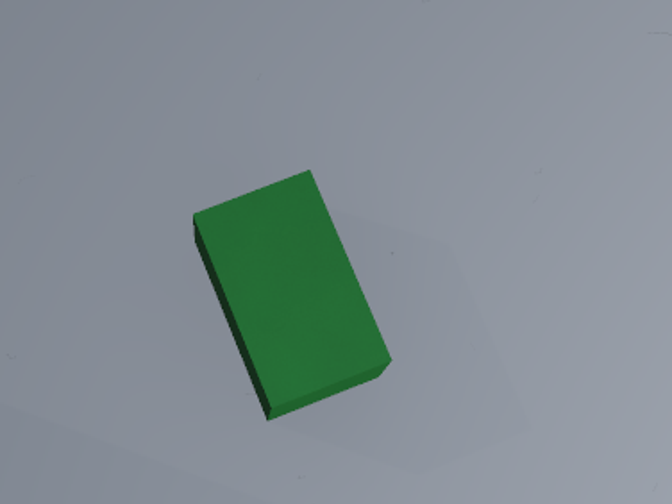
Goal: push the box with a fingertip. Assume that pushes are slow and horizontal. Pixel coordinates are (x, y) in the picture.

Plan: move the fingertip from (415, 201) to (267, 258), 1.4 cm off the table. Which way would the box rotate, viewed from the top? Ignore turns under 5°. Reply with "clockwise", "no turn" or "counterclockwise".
counterclockwise
